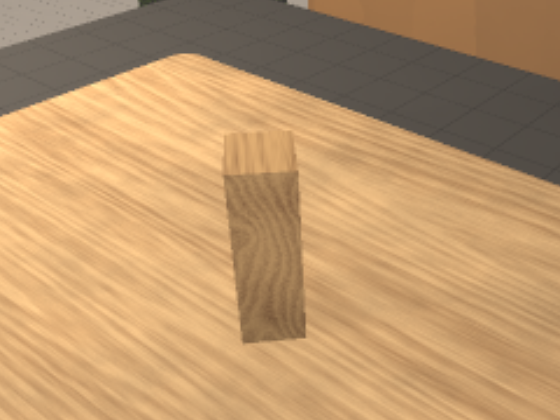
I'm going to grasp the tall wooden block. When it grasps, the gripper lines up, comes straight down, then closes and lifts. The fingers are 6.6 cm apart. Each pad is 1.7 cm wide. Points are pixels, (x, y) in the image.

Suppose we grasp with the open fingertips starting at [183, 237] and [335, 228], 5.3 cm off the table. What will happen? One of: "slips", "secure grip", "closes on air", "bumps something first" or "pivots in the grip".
secure grip
